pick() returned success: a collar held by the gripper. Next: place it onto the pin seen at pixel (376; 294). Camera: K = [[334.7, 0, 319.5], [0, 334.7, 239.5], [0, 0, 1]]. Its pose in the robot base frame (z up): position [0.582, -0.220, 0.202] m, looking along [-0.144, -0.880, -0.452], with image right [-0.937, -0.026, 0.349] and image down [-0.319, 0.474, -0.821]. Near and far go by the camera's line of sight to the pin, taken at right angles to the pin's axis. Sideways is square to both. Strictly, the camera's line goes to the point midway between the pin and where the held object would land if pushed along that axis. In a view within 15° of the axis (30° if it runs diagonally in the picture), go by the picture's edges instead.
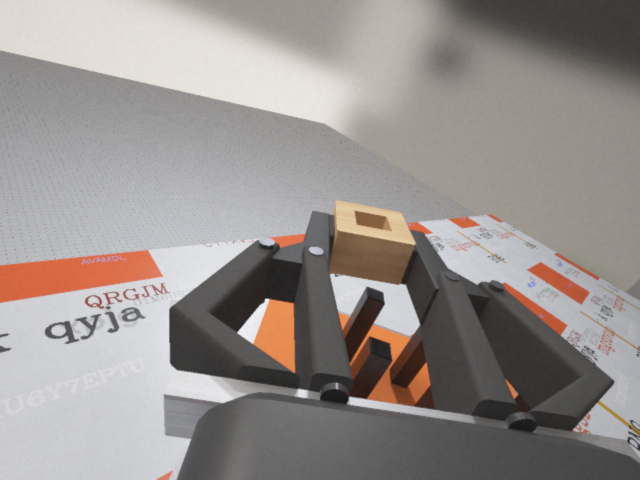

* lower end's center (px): (360, 259)
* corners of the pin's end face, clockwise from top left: (368, 286), (383, 292), (384, 301), (368, 296)
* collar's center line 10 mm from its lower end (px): (366, 238)
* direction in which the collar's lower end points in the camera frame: [-0.19, 0.86, 0.47]
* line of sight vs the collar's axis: 61 deg
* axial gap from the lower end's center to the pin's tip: 12.5 mm
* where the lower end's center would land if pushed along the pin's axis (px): (349, 282)
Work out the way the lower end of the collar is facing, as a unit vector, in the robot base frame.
[-0.16, 0.00, -0.99]
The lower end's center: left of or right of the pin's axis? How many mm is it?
left, 12.6 mm
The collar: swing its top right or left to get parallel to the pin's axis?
right
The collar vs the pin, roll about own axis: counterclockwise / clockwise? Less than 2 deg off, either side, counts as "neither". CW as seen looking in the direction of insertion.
counterclockwise
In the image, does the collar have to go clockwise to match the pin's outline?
Yes.
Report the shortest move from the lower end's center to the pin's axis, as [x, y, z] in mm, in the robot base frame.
[-12.5, 2.3, 0.0]
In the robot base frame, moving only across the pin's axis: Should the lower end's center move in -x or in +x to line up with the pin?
-x
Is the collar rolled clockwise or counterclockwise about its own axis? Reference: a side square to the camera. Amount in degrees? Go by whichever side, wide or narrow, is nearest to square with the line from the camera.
counterclockwise, 13 deg
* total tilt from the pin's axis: 9 deg
